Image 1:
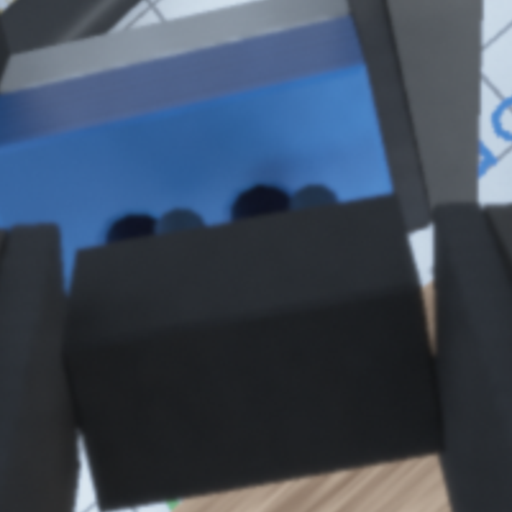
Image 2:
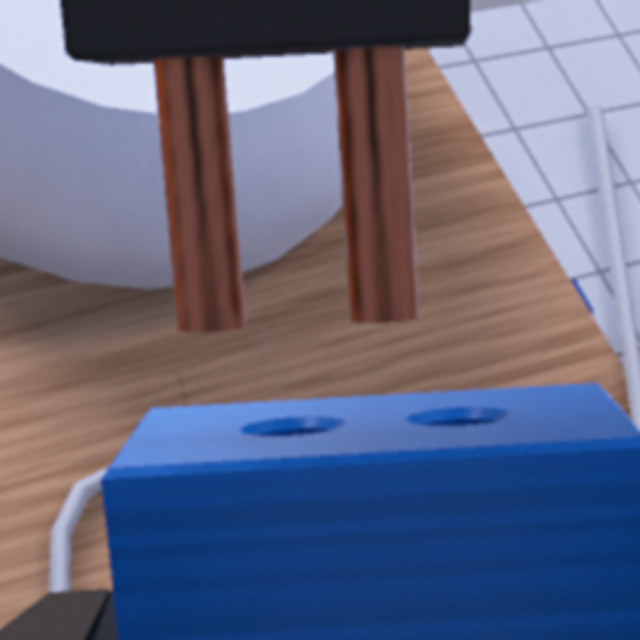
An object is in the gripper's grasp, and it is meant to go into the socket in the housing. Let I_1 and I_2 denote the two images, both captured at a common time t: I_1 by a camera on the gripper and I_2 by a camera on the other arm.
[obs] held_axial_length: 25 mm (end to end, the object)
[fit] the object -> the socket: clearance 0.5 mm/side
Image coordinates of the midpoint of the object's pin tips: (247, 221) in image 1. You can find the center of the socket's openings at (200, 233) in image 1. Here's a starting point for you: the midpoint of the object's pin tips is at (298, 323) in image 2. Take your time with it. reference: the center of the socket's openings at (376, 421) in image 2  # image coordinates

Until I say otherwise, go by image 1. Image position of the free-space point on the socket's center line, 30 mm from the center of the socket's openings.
(197, 452)

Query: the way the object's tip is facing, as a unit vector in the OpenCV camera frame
[-0.06, -0.37, 0.93]

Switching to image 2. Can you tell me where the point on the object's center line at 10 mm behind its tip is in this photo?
(281, 97)

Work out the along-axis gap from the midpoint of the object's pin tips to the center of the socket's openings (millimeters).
5.1

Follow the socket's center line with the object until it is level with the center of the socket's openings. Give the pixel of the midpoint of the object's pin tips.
(306, 432)

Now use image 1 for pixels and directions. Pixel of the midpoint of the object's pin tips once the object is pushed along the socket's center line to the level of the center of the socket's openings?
(246, 192)

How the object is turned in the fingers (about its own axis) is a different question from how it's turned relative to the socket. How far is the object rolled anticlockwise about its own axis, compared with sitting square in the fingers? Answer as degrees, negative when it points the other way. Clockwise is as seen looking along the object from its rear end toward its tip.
8

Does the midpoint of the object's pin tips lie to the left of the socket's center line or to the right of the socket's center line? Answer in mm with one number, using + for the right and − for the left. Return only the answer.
2.8

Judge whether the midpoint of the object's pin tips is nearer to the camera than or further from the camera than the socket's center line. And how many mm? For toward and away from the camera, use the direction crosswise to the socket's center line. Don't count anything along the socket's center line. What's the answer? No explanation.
2.6 mm nearer

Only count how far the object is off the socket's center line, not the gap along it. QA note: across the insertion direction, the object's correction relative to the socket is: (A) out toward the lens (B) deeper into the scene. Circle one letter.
B

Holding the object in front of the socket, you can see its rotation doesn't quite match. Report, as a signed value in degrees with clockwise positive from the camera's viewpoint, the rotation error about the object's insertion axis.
+3 degrees

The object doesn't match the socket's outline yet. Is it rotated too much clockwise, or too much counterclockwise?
It's rotated too much clockwise.

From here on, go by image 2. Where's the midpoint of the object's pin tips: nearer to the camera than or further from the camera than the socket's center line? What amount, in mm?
1.9 mm nearer
